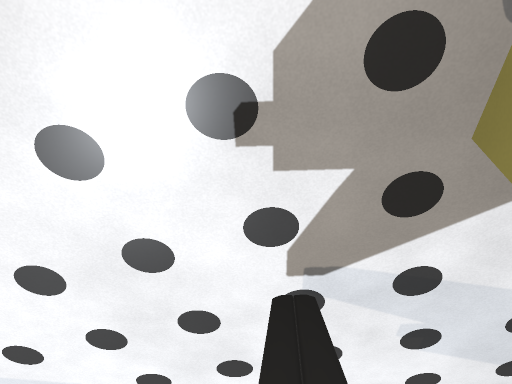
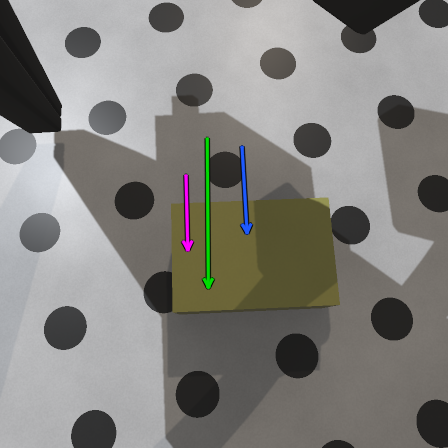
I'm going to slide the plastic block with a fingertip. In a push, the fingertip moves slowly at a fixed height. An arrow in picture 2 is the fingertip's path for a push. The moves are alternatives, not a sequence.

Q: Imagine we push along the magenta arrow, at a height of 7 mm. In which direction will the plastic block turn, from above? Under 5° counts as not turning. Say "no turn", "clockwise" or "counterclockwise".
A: counterclockwise

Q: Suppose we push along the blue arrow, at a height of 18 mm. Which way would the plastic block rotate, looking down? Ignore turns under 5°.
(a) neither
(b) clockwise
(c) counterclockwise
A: a
